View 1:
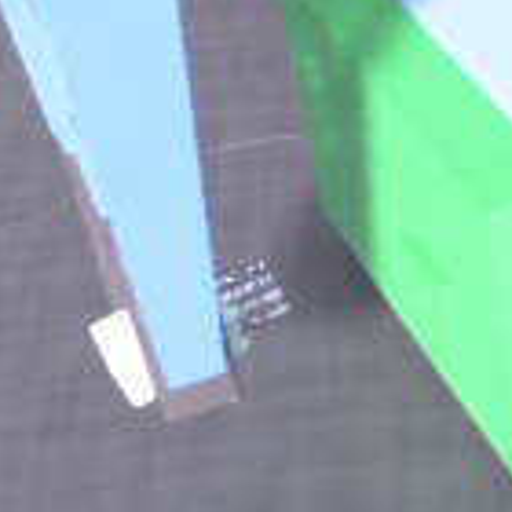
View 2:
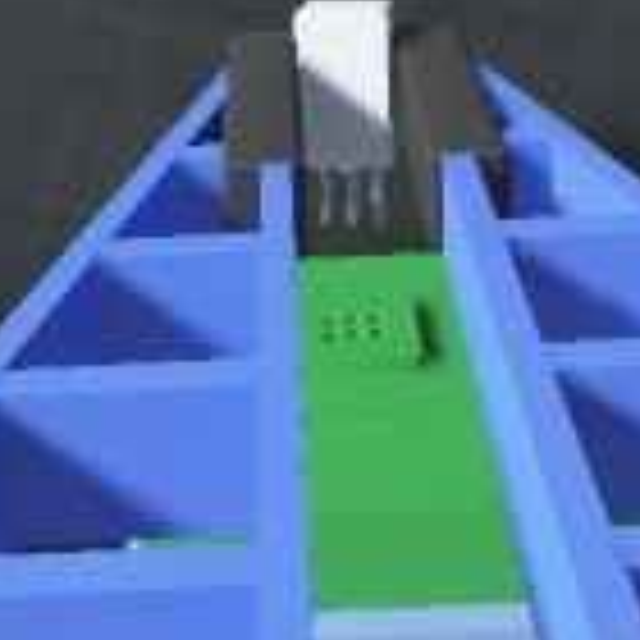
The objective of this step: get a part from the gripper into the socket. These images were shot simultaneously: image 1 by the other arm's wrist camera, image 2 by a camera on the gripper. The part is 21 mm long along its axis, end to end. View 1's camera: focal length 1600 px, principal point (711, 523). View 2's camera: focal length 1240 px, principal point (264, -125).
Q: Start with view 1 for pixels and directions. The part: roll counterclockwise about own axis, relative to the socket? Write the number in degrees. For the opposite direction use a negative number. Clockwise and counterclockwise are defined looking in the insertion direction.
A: -12

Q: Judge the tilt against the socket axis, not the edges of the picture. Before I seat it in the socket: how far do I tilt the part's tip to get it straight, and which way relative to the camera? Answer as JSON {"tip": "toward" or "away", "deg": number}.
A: {"tip": "away", "deg": 7}

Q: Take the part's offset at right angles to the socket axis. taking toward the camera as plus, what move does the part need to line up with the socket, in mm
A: -5.0 mm

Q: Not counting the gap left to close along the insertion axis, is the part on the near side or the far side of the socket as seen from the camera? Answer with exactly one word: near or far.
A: near

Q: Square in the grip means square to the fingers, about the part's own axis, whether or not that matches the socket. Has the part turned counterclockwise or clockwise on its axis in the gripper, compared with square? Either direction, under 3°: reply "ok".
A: Clockwise

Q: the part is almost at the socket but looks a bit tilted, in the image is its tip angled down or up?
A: its tip is angled up.

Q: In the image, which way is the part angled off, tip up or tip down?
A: Tip up

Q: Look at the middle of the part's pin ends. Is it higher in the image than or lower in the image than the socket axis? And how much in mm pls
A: 6.9 mm higher
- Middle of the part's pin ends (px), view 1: (275, 286)
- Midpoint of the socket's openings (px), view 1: (424, 297)
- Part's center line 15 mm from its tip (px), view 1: (161, 343)
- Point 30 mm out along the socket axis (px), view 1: (197, 372)
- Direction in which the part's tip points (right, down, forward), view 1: [0.85, -0.48, 0.21]
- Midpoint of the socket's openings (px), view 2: (354, 326)
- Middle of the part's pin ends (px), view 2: (354, 219)
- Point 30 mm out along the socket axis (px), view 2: (343, 72)
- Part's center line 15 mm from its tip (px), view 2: (347, 69)
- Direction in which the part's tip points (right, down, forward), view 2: [0.05, 1.00, 0.08]
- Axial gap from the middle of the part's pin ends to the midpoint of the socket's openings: 18.2 mm
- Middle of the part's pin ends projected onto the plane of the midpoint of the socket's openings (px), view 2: (361, 377)
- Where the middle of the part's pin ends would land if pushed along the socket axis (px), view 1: (414, 242)

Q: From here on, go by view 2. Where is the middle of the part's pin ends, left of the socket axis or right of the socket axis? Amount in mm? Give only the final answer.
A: 0.5 mm right
